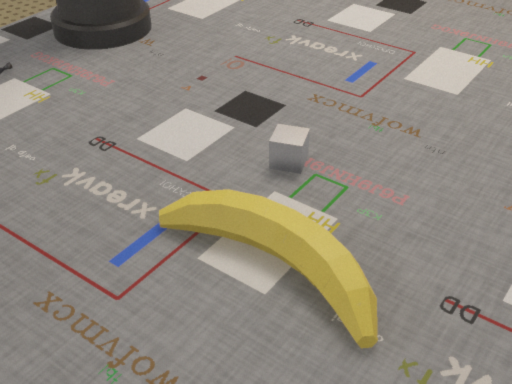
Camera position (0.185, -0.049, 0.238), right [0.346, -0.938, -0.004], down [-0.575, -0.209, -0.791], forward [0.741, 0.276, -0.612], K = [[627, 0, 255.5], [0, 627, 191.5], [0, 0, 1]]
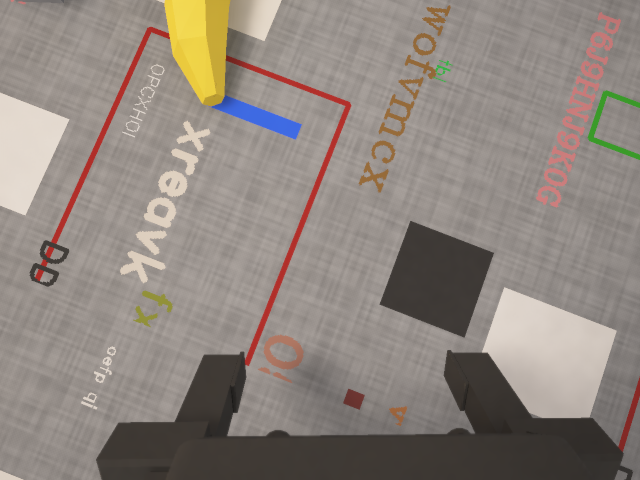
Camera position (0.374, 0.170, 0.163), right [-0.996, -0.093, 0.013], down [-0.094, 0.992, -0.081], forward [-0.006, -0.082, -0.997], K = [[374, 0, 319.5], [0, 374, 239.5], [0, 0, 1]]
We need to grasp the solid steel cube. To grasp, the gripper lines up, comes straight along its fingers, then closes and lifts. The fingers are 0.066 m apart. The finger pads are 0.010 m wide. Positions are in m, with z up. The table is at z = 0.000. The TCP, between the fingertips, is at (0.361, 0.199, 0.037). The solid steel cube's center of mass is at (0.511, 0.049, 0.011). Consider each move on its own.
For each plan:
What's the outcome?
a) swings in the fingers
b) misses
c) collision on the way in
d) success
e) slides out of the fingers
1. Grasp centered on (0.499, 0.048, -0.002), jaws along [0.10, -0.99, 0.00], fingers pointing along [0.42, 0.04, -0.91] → c
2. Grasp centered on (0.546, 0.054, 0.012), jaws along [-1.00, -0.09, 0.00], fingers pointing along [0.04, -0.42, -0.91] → c
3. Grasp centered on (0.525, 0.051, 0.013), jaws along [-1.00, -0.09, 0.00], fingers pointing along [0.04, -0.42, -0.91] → d
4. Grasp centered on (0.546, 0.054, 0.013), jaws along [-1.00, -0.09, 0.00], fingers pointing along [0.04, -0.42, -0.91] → c
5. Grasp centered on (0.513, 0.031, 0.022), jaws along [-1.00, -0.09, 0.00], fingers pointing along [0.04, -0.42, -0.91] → b
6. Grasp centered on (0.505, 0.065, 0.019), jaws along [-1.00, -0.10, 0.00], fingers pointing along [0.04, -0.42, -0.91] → b
